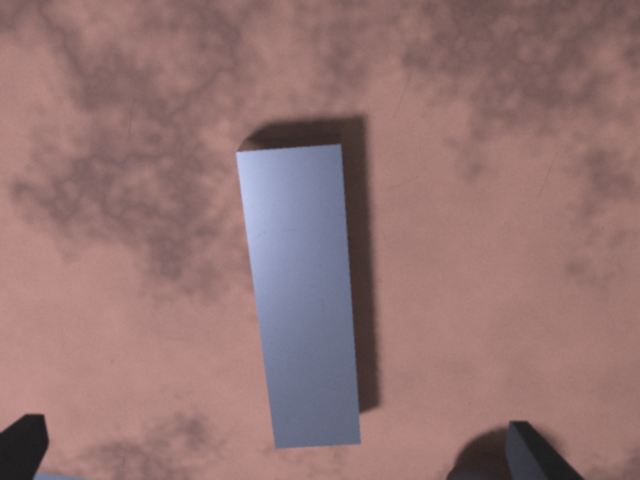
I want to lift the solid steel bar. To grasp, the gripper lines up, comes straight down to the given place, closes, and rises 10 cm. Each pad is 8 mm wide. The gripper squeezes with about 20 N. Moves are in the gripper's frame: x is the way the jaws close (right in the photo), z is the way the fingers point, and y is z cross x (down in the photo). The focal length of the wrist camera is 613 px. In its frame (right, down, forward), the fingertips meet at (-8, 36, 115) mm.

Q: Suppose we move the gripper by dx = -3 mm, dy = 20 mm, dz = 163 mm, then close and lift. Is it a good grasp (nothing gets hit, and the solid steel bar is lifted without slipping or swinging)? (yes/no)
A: no

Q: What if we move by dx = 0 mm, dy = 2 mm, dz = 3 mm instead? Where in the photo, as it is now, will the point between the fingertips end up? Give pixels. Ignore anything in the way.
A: (277, 430)

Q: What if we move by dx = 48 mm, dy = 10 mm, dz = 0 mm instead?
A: (525, 477)

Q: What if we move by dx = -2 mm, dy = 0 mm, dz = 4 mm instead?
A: (266, 416)

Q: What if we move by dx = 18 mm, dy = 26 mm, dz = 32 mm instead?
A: (360, 433)
